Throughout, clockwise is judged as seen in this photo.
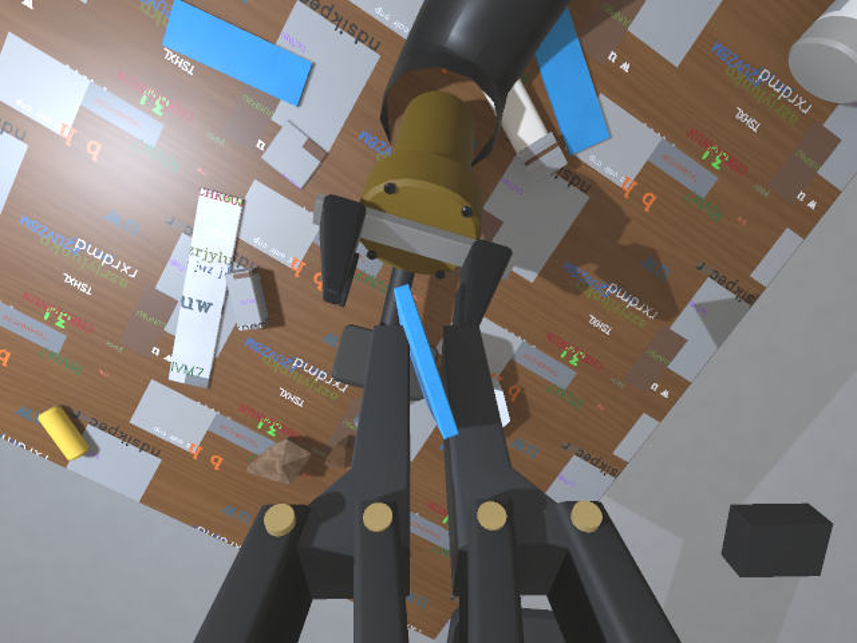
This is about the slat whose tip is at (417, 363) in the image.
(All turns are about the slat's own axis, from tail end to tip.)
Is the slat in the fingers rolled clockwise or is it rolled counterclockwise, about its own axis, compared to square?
counterclockwise
